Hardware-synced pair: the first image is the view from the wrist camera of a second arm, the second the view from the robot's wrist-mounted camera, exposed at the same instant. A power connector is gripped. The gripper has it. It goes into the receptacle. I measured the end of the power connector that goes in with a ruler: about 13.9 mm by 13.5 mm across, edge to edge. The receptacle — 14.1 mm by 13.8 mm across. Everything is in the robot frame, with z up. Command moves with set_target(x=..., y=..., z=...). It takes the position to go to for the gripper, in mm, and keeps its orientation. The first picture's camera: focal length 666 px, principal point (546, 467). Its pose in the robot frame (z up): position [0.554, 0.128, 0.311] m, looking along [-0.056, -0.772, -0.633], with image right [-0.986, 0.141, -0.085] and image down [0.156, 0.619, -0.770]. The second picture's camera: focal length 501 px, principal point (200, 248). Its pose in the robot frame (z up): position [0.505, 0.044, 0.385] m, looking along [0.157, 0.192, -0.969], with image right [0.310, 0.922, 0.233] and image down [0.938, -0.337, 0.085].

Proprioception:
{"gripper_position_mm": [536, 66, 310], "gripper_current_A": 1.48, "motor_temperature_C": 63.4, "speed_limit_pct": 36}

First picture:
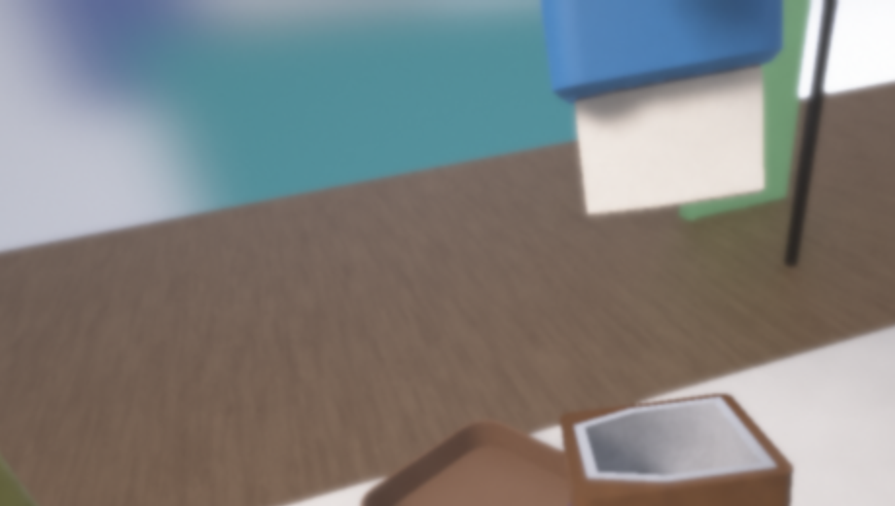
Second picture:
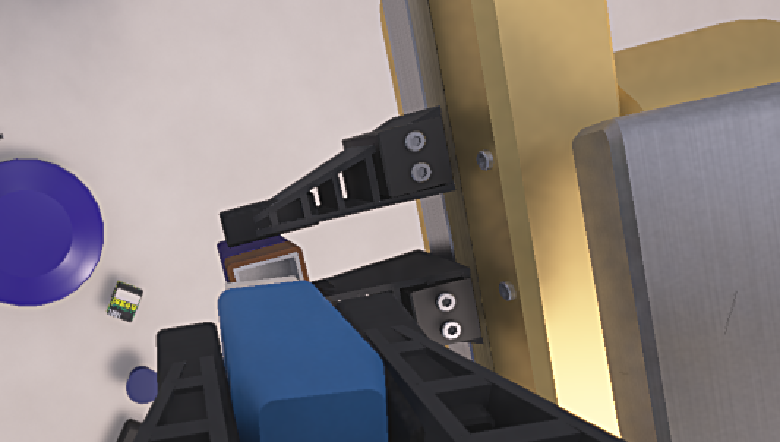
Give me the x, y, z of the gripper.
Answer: [536, 66, 310]

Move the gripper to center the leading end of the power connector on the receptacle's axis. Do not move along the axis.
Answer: set_target(x=539, y=71, z=311)

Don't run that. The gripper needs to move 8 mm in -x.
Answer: set_target(x=528, y=66, z=310)
